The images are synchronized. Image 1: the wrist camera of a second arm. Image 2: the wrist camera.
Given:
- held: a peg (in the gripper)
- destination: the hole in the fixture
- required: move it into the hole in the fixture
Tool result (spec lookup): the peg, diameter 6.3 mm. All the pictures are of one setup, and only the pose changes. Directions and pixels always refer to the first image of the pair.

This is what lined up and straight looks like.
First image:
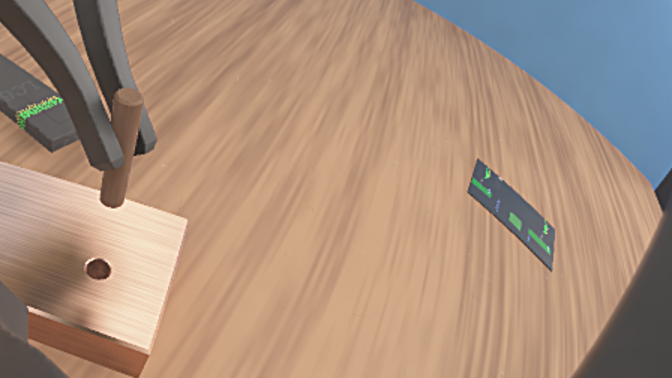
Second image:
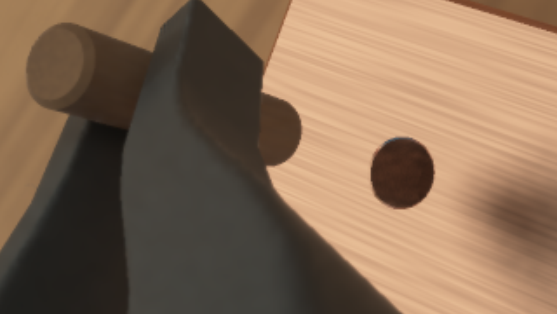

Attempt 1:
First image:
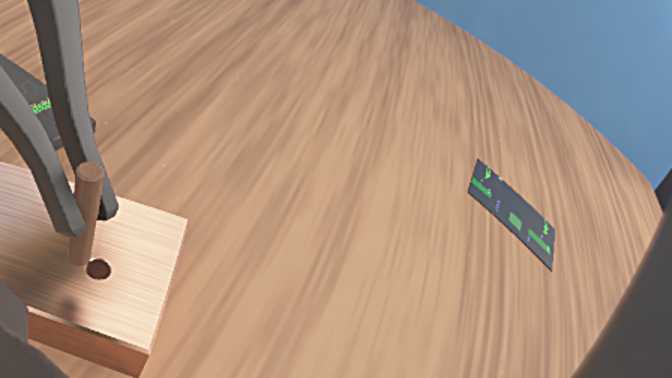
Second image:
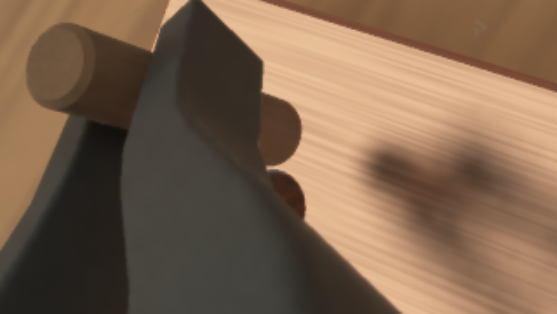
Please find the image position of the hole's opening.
(98, 268)

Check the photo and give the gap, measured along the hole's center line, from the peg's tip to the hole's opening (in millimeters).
12.3 mm

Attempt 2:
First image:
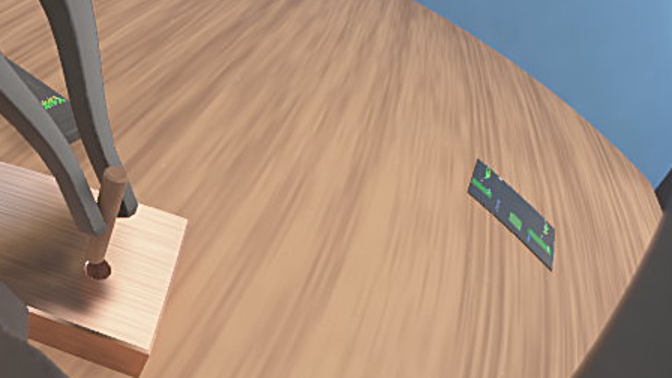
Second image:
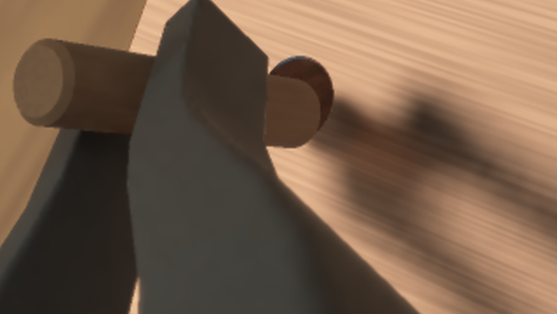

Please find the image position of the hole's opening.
(98, 268)

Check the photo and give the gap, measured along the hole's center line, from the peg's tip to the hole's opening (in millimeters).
3.1 mm

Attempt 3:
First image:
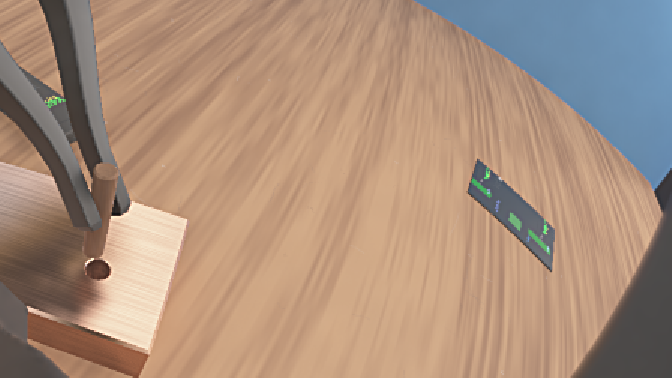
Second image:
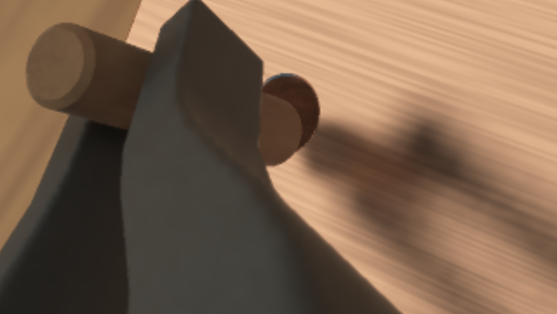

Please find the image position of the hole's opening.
(98, 268)

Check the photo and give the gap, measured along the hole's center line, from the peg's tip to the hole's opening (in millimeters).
5.0 mm
